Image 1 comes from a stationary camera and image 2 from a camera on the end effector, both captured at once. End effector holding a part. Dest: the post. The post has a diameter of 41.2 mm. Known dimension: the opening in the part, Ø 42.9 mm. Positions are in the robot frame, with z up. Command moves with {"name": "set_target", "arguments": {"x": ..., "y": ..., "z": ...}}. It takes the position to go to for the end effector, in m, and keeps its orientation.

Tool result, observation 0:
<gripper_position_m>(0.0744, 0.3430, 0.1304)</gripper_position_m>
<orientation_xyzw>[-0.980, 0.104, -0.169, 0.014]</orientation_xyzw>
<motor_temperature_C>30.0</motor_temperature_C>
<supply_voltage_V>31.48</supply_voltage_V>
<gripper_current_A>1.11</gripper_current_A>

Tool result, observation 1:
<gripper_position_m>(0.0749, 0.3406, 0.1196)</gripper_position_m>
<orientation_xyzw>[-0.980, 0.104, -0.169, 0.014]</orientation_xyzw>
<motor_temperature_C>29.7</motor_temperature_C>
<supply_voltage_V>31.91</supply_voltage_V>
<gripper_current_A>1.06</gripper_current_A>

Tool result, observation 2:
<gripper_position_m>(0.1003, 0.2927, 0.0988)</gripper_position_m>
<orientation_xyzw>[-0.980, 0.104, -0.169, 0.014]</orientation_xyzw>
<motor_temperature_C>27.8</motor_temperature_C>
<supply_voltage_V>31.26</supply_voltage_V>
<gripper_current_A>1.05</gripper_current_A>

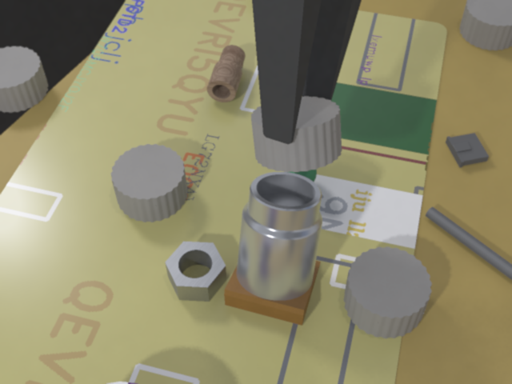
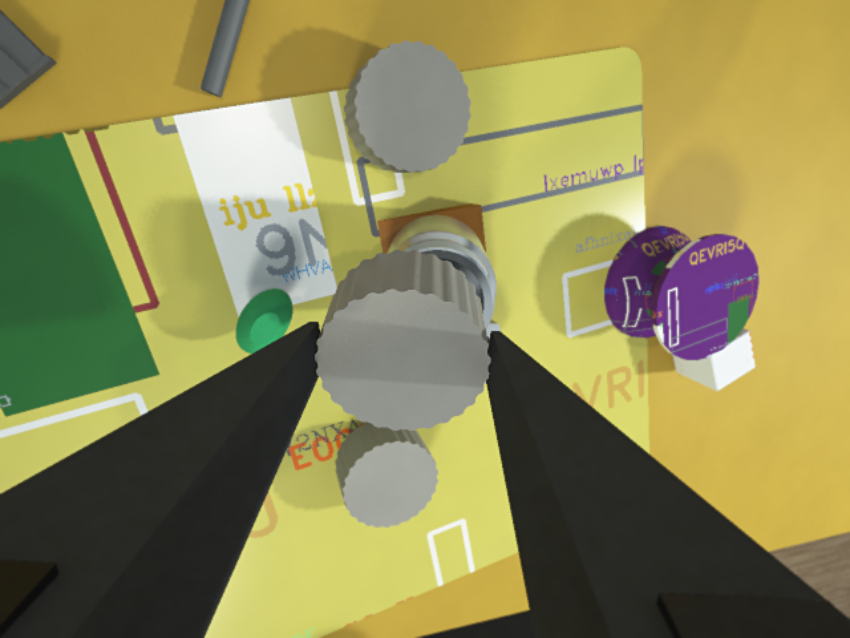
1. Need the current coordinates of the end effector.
(0.1003, 0.2927, 0.0988)
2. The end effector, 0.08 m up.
{"name": "set_target", "arguments": {"x": 0.1003, "y": 0.2927, "z": 0.1788}}
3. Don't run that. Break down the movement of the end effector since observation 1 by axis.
(0.0254, -0.0479, -0.0208)
